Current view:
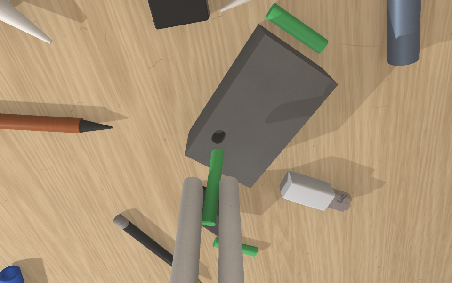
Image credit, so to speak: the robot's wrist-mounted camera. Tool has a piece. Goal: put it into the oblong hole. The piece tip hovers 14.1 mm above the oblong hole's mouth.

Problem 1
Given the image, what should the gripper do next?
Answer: Tilt the piece's tail end 6° right and 31° closer to the camera, pivoting on its tip. Turn it 32° clockwise, as seen from its tail end. Move the piece 1 mm closer to the camera. Then push it straight in.
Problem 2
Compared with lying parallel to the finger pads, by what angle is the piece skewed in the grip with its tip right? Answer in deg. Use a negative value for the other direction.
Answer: 7
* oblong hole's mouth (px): (218, 136)
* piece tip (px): (218, 153)
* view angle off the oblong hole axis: 29°
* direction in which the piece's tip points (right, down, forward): [0.11, -0.87, 0.49]
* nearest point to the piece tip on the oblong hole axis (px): (218, 151)
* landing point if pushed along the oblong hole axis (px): (218, 138)
